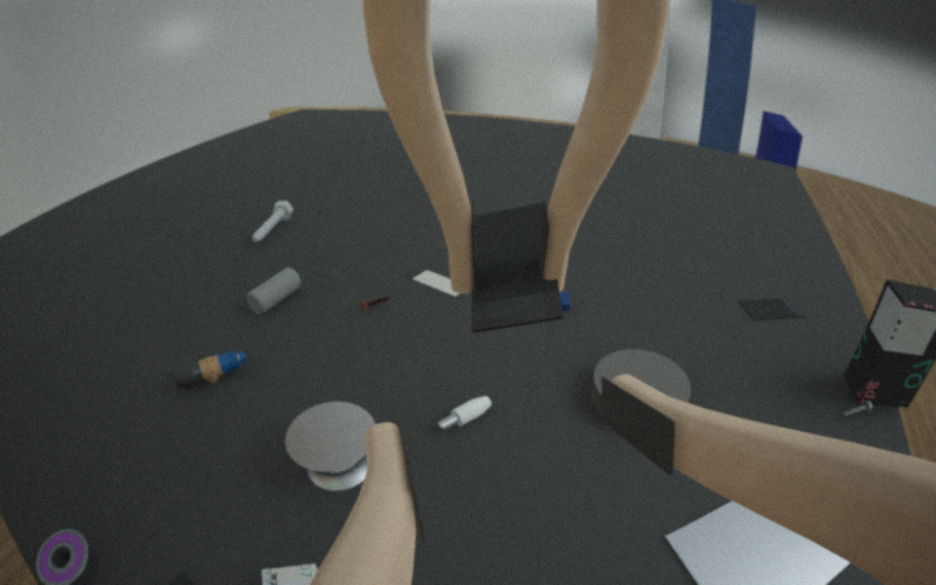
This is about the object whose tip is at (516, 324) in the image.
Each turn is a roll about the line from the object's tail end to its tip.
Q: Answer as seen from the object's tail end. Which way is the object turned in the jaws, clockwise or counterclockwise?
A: Clockwise
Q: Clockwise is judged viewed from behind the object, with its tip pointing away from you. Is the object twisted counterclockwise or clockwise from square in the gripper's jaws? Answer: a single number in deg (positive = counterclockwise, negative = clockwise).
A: -14
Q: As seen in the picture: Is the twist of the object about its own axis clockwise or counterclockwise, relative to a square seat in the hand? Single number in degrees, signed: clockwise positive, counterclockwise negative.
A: -14
